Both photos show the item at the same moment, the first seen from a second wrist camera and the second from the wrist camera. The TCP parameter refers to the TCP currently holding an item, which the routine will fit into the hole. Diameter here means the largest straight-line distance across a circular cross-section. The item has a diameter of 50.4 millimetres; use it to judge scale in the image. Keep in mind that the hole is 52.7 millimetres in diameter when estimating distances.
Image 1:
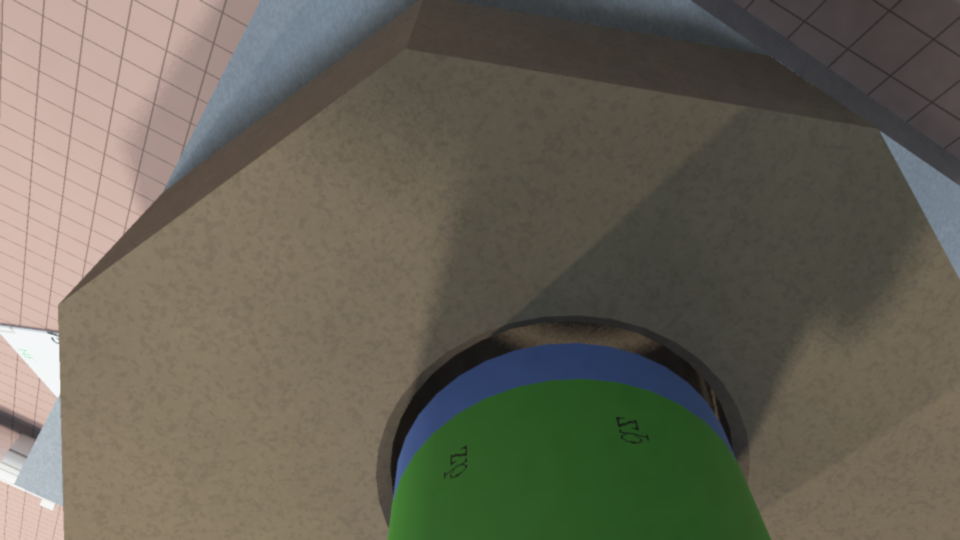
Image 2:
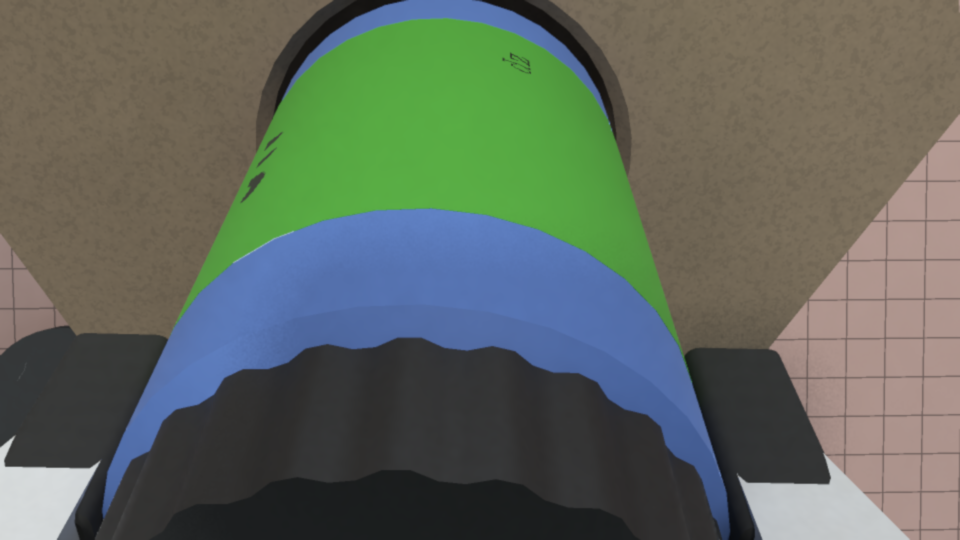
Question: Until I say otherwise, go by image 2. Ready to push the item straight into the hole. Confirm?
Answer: Yes. It's lined up and straight, so guide it straight in.

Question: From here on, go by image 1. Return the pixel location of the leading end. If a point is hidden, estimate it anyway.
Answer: (562, 481)

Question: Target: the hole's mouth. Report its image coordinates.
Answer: (562, 480)

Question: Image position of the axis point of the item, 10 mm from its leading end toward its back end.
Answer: (568, 525)

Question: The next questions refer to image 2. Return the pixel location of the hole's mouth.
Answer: (443, 159)

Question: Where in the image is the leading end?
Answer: (444, 160)

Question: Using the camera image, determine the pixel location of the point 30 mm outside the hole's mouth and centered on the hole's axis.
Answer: (437, 266)

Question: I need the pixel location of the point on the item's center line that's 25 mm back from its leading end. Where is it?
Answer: (438, 245)

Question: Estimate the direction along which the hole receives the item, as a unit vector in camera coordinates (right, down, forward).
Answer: [0.00, -0.54, 0.84]

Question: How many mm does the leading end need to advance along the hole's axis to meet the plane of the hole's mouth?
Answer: 0 mm

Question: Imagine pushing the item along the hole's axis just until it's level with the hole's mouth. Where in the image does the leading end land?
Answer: (444, 160)

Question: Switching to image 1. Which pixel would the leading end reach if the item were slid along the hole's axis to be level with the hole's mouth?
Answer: (562, 480)
